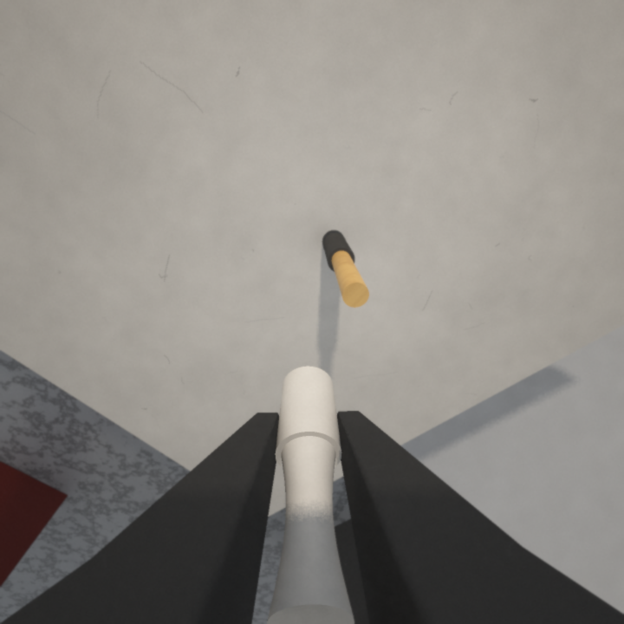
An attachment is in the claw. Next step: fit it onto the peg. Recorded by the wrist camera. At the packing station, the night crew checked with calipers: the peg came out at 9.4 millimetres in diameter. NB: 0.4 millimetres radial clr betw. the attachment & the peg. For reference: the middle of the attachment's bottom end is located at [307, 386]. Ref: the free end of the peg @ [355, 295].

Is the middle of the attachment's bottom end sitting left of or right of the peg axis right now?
Left

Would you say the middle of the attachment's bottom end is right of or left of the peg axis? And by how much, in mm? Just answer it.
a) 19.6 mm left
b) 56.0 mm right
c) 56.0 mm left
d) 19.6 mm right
a

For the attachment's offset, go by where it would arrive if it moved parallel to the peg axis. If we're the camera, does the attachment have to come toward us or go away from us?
toward us

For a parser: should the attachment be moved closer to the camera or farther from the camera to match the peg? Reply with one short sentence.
It should be moved closer to the camera.
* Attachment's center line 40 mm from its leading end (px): [309, 558]
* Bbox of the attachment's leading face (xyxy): [282, 365, 332, 405]
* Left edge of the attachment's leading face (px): [283, 390]
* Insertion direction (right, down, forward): [-0.02, -0.43, 0.90]
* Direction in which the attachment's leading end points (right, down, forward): [-0.02, -0.43, 0.90]
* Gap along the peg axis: 29.0 mm
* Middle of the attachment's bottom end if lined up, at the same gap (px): [373, 338]
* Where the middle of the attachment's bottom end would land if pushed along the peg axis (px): [307, 334]
